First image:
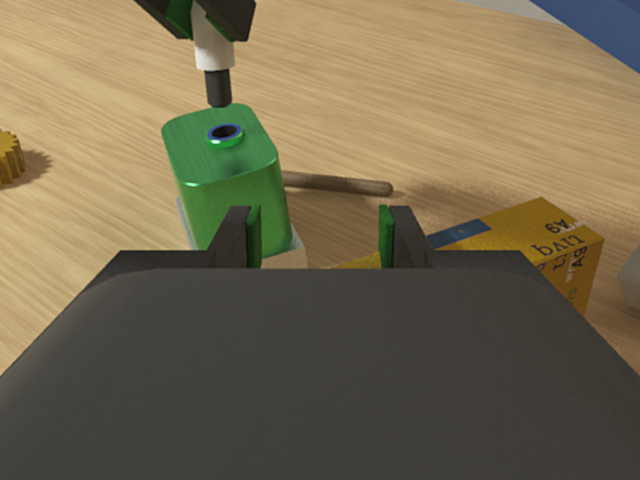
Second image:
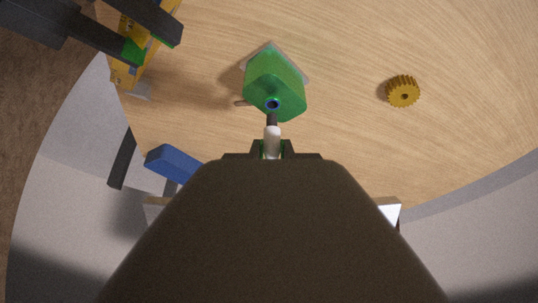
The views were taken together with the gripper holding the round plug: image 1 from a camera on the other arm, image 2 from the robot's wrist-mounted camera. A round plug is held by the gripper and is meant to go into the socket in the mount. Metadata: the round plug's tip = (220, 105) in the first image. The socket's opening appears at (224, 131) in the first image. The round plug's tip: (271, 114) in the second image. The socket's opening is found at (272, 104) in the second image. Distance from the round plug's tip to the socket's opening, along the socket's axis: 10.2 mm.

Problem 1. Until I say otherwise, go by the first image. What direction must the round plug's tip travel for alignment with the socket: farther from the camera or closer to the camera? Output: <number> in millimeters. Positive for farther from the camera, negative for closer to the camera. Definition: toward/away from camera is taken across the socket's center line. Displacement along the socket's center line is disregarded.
-0.2
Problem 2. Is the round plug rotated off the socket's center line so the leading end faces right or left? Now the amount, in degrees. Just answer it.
left, 6.8°
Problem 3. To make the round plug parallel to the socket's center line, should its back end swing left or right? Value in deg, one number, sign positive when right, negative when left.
-6.8
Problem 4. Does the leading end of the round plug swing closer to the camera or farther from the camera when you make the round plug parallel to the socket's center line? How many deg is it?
farther, 10.6°
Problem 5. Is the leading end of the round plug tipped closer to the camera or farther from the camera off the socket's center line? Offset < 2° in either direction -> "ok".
closer
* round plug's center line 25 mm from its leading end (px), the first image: (213, 33)
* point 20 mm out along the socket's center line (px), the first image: (212, 80)
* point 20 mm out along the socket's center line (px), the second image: (272, 122)
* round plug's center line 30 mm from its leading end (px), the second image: (271, 148)
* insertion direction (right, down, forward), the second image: [0.00, -0.83, 0.55]
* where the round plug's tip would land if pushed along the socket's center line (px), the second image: (271, 105)
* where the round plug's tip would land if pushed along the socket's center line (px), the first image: (226, 131)
